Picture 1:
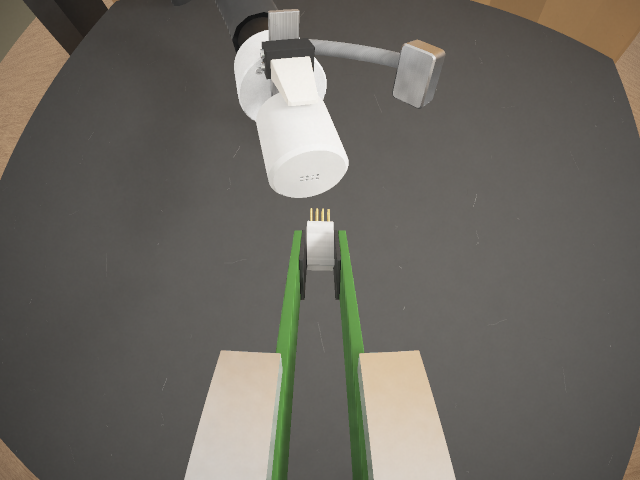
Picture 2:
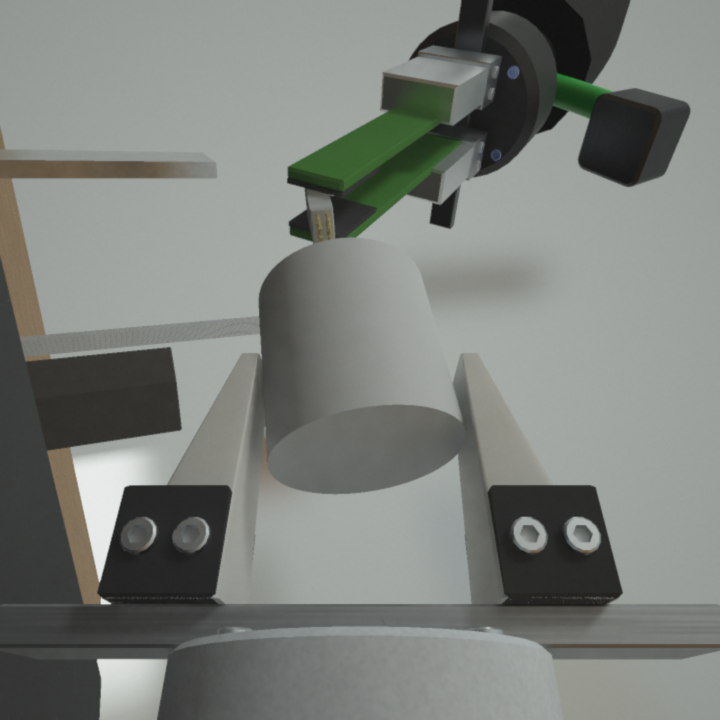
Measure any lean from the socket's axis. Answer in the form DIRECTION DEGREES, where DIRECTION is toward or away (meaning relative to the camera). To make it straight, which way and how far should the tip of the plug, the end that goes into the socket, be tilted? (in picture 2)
away 14

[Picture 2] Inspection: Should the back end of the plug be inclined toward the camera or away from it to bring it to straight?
The back end should be inclined 14° toward the camera.

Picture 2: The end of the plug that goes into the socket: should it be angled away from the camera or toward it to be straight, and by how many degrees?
Away from the camera, 14°

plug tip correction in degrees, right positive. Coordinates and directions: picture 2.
-2
